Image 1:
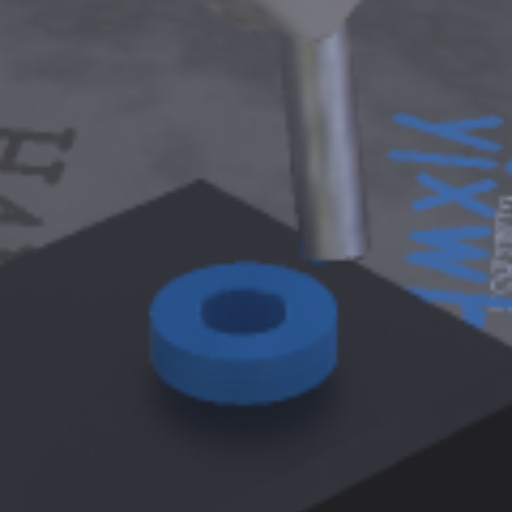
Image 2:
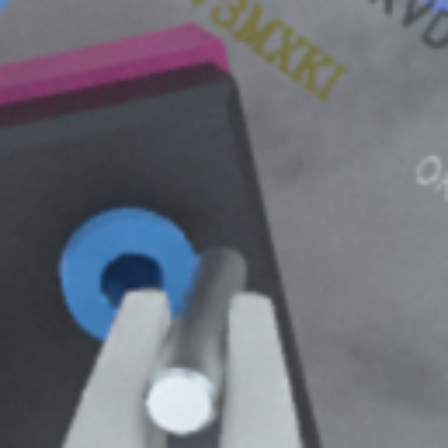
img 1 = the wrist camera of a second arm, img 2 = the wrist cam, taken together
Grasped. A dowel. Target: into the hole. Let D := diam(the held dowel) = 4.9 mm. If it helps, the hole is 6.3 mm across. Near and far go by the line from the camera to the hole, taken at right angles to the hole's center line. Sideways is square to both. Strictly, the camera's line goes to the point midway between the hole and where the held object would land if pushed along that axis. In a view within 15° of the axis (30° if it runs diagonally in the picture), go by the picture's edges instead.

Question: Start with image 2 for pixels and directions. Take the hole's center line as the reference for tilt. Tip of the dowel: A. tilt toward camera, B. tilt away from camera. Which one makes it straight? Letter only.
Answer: A
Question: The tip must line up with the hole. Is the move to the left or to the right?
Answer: Left
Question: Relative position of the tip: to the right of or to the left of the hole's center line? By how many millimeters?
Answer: Right, 8.0 mm
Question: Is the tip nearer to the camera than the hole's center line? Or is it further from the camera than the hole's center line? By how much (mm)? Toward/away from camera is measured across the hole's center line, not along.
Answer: Nearer, 0.1 mm
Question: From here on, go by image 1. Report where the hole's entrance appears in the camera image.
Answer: [243, 310]
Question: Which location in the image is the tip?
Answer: [336, 256]
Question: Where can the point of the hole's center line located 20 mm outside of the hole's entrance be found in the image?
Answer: [238, 59]
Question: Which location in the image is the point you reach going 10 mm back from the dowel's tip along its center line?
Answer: [321, 115]
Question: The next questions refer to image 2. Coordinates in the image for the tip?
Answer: [220, 270]
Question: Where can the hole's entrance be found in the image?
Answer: [132, 283]
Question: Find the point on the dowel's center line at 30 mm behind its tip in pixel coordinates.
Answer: [185, 384]
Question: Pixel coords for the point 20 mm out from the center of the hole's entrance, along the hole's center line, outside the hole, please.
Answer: [162, 358]
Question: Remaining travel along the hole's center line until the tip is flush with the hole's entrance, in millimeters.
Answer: 7.1 mm
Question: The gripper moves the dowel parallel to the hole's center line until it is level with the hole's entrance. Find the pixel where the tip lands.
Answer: [206, 248]
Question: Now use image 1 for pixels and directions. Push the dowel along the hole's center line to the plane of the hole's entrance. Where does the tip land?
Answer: [335, 344]
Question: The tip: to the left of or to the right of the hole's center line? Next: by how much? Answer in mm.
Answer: Right, 6.5 mm
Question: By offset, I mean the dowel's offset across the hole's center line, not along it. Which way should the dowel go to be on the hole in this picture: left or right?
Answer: left
